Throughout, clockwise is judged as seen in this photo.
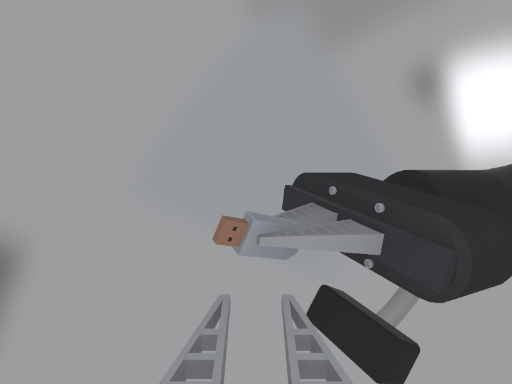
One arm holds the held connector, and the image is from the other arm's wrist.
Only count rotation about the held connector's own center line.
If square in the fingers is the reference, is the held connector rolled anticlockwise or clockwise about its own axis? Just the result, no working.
clockwise
